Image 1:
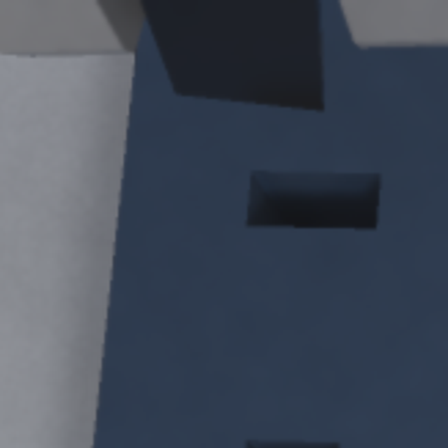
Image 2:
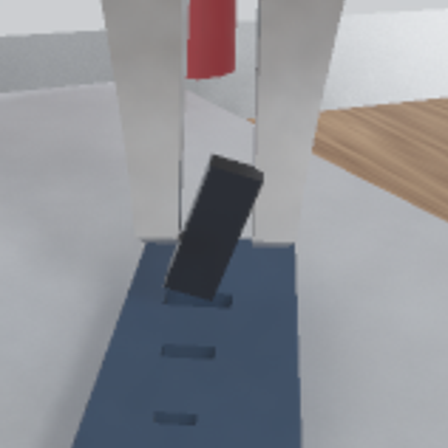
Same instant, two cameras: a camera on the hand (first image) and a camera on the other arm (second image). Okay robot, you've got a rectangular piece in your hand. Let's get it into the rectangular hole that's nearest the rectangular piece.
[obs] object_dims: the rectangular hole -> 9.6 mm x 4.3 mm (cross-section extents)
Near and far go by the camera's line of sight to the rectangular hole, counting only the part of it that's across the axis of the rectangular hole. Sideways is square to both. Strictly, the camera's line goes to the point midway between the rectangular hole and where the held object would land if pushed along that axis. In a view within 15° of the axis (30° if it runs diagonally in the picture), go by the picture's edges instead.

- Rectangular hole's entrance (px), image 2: (188, 351)
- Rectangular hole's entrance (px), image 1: (313, 199)
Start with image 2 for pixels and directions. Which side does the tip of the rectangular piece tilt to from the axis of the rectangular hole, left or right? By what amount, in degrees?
Left, 16°
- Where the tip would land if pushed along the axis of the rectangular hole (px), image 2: (188, 346)
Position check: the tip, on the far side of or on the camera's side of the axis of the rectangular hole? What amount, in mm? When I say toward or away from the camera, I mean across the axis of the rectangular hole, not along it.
Far side, 1.7 mm
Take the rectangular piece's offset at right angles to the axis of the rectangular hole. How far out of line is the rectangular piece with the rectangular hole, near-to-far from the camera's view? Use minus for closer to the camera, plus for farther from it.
+1.7 mm
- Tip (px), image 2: (188, 287)
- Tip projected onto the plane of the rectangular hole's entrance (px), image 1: (312, 177)
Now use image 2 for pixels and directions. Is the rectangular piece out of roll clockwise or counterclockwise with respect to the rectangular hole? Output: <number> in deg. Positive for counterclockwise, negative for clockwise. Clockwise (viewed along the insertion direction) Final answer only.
3
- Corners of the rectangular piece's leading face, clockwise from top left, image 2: (165, 274), (213, 287), (212, 301), (163, 287)
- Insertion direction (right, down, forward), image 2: [-0.02, 0.94, 0.33]
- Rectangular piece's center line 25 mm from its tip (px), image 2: (233, 176)
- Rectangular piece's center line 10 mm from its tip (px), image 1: (236, 4)
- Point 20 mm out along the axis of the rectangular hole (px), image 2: (189, 249)
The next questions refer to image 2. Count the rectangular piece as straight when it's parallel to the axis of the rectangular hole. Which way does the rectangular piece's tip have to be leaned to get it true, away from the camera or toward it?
Toward
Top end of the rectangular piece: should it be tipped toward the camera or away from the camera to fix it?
away
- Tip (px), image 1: (250, 73)
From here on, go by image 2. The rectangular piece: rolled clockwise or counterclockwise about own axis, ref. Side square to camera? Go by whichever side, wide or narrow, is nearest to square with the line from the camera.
Counterclockwise
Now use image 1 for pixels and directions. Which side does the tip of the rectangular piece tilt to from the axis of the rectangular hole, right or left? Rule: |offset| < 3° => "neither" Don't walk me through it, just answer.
Left
